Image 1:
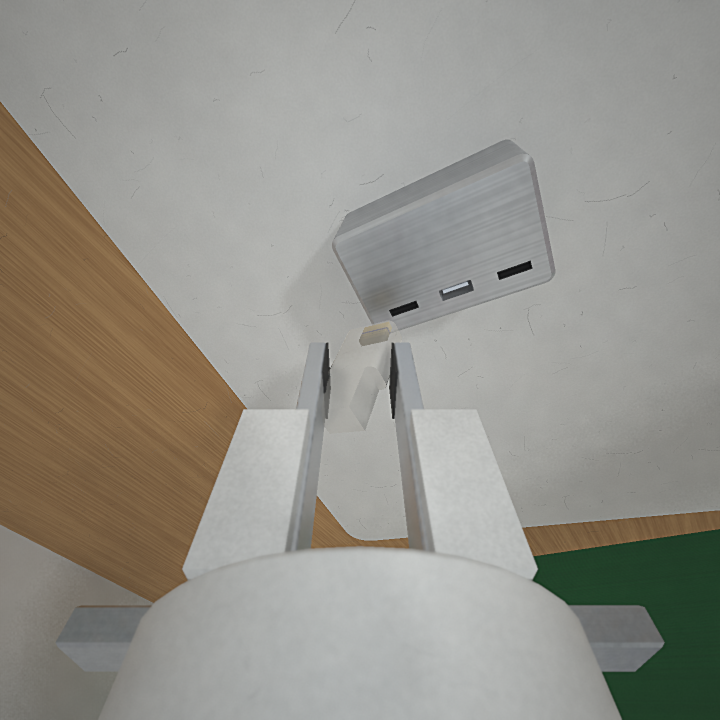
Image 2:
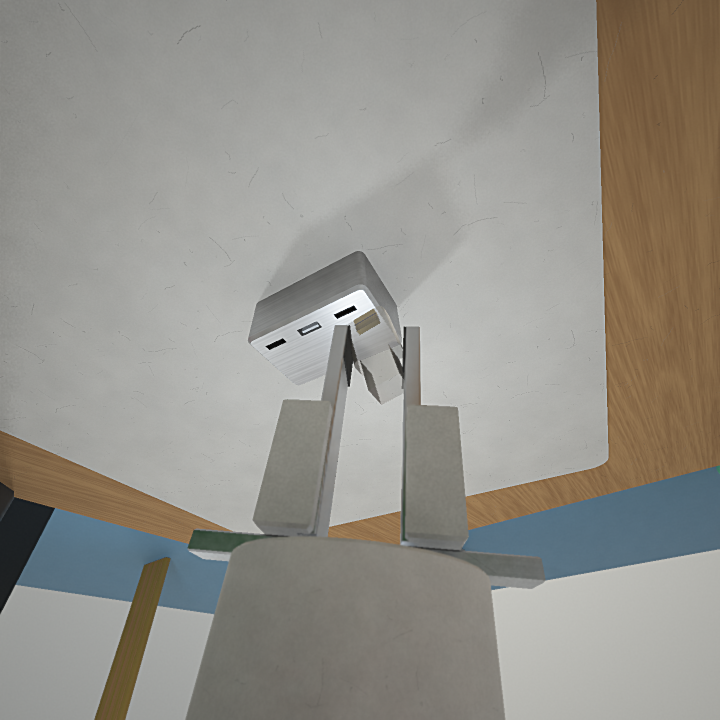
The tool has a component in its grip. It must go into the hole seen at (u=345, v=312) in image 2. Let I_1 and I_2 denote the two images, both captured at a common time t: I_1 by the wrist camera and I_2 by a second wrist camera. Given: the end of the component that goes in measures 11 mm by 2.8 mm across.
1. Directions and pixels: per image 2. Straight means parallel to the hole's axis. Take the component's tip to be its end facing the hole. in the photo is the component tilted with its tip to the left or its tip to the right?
left
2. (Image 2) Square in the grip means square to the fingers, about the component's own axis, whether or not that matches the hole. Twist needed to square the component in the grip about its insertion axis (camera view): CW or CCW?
CW
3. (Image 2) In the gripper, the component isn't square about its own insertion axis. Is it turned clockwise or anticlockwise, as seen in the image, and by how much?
anticlockwise, 27.4°
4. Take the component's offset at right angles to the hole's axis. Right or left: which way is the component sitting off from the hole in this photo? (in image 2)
right
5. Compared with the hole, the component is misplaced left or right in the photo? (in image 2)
Right
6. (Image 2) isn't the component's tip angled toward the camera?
no
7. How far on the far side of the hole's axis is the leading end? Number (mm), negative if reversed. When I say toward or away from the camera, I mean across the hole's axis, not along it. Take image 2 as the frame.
-4
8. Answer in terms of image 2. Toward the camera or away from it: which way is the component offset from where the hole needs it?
Toward
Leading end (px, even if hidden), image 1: (378, 327)
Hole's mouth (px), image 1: (403, 308)
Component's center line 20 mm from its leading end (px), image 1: (364, 360)
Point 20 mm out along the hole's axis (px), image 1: (401, 336)
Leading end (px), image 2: (364, 316)
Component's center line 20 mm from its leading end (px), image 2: (374, 342)
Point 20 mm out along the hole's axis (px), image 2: (345, 340)
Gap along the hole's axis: 8 mm
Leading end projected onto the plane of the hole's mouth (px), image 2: (364, 304)
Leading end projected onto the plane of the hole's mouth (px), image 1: (380, 315)
